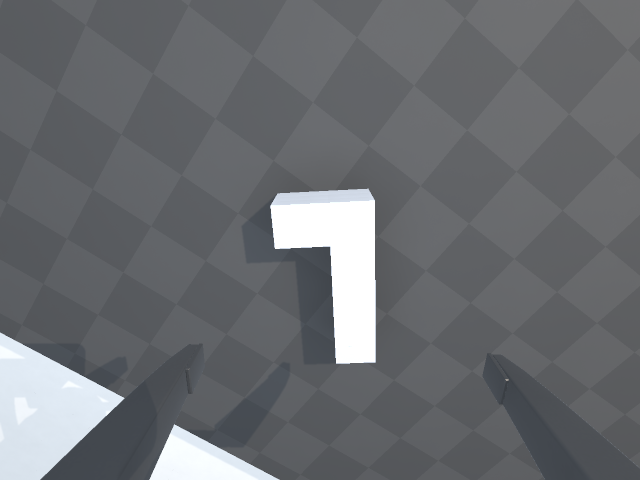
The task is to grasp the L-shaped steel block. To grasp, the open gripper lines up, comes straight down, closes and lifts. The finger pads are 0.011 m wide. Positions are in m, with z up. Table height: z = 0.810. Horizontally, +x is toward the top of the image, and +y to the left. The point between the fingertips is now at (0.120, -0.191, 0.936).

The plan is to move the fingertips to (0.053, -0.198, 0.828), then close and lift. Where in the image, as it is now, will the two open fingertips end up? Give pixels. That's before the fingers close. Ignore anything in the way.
(272, 337) and (418, 342)

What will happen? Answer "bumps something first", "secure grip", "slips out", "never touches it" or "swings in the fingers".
swings in the fingers
